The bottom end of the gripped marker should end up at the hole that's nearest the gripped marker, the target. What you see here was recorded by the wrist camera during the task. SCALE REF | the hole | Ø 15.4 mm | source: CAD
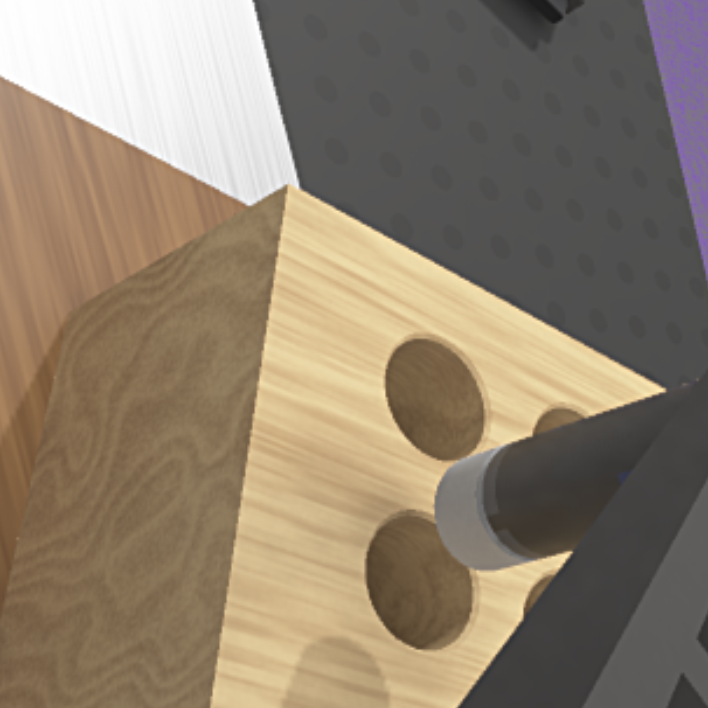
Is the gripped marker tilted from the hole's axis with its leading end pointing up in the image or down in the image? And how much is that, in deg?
4° up
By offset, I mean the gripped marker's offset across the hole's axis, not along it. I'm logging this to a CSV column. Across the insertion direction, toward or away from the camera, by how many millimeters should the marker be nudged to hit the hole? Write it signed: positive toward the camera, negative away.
-4
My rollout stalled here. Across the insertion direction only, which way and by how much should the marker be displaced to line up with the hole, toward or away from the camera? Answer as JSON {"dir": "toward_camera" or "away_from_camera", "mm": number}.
{"dir": "away_from_camera", "mm": 4}
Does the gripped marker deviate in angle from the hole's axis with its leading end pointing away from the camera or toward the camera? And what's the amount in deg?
10° away
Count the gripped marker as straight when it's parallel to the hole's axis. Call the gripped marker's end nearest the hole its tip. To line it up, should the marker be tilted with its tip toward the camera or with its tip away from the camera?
Tilt it 10° with its tip toward the camera.
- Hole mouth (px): (424, 581)
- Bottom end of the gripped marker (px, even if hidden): (478, 515)
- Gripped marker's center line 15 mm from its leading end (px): (570, 487)
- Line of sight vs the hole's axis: 45°
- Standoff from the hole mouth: 14 mm
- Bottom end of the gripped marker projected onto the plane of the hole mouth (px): (386, 552)
